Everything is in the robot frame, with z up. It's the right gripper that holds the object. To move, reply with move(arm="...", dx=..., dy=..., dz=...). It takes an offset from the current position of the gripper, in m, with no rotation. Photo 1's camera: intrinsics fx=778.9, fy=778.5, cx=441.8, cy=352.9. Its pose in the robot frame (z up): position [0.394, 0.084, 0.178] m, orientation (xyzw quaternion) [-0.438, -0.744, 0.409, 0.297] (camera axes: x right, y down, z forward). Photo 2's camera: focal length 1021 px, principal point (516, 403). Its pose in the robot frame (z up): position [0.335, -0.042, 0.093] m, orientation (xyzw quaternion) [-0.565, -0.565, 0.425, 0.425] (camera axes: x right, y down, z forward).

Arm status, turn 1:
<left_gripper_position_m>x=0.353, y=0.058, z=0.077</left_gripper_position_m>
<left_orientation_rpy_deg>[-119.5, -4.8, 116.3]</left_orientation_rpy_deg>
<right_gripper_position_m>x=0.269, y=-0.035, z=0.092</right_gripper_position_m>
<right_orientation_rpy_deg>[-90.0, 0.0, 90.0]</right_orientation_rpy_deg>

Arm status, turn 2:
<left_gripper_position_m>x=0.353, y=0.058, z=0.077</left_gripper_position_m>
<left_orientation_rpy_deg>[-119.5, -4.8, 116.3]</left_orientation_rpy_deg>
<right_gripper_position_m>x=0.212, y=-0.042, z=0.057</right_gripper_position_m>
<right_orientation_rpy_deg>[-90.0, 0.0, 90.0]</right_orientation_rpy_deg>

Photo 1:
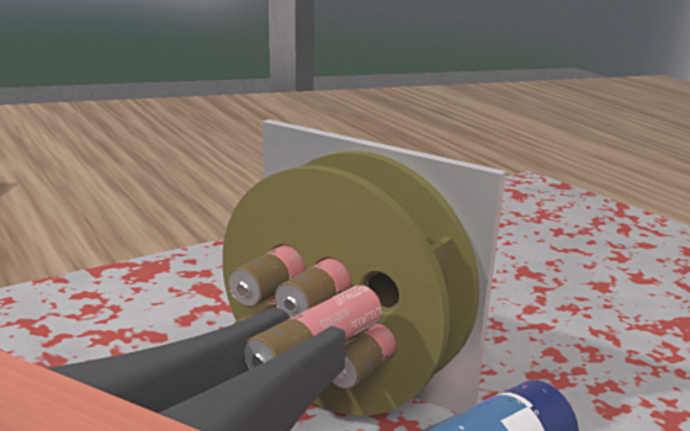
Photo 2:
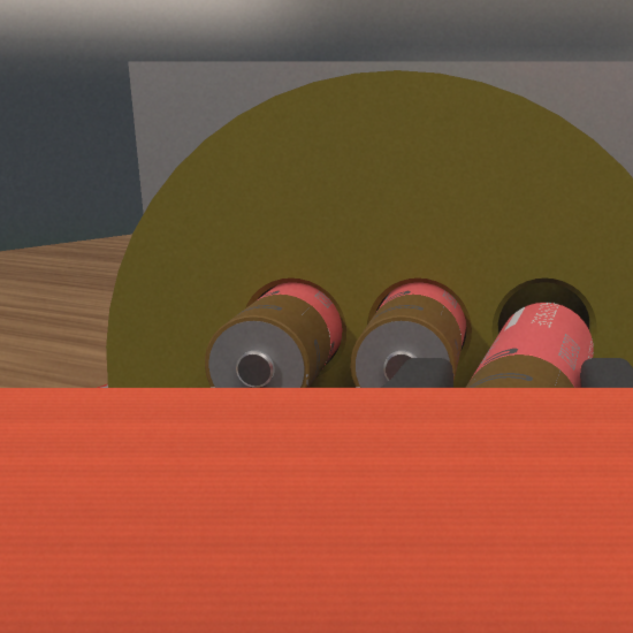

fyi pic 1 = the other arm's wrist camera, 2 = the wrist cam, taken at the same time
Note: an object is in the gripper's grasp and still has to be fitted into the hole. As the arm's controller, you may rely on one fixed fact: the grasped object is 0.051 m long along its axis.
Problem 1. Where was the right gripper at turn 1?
x=0.269, y=-0.035, z=0.092

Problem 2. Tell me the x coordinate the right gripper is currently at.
0.212

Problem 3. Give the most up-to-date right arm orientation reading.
[-90.0, 0.0, 90.0]
